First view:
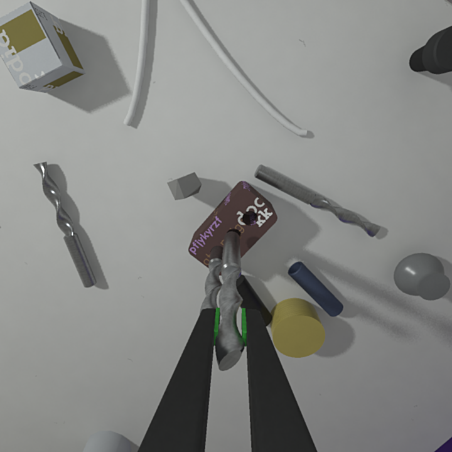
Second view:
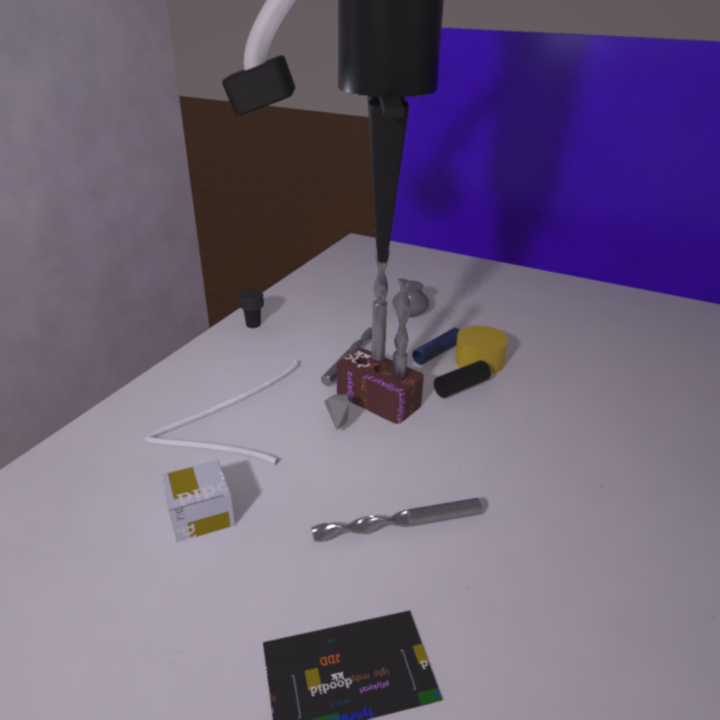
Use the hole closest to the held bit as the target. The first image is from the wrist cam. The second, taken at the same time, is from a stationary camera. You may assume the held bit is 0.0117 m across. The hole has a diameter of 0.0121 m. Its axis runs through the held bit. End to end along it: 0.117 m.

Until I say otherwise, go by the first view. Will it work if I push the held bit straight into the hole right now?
No. Move the held bit 1 mm right and 3 mm away from the camera. Then slide it straight in.
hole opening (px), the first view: (233, 235)
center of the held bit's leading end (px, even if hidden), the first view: (231, 238)
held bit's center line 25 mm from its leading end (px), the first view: (231, 252)
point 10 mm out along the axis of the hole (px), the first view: (233, 240)
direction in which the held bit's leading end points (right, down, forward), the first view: [0.03, -0.33, 0.94]
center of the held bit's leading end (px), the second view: (378, 357)
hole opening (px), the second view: (380, 368)
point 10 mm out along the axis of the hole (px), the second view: (381, 358)
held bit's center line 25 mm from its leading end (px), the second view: (379, 331)
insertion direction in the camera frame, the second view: [-0.01, 0.85, 0.53]
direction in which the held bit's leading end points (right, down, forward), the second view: [-0.01, 0.85, 0.53]
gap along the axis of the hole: 12 mm
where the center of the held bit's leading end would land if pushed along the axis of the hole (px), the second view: (377, 369)
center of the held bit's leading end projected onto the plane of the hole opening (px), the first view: (231, 232)
